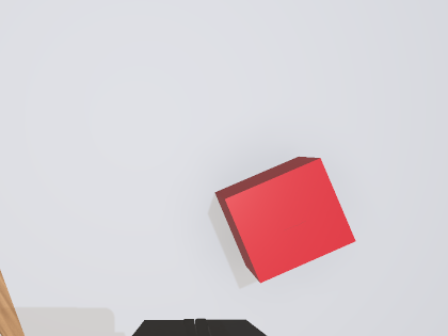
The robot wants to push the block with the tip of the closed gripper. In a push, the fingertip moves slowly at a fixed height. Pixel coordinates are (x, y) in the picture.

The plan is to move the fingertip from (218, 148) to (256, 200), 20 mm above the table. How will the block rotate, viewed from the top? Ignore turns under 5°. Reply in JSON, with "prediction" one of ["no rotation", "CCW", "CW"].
{"prediction": "CCW"}
